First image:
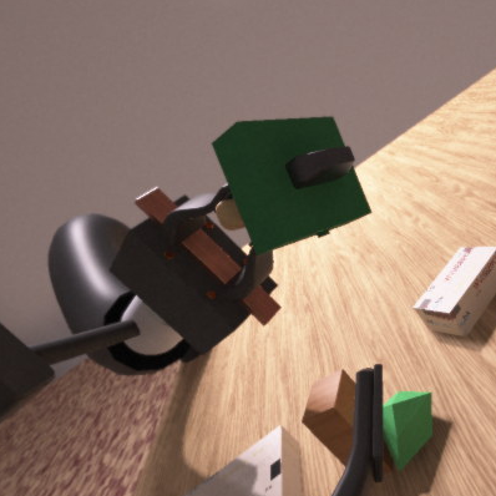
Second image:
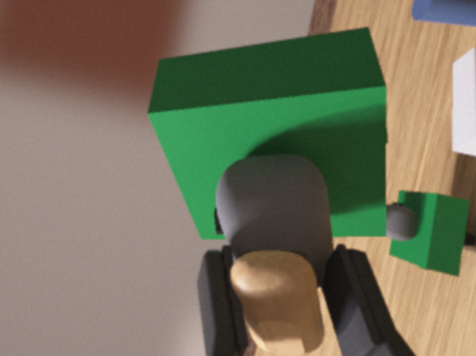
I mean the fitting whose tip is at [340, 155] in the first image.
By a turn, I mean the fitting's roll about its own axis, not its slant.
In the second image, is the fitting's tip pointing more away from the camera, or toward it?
away
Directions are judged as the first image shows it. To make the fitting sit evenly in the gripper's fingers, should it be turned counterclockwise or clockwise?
counterclockwise
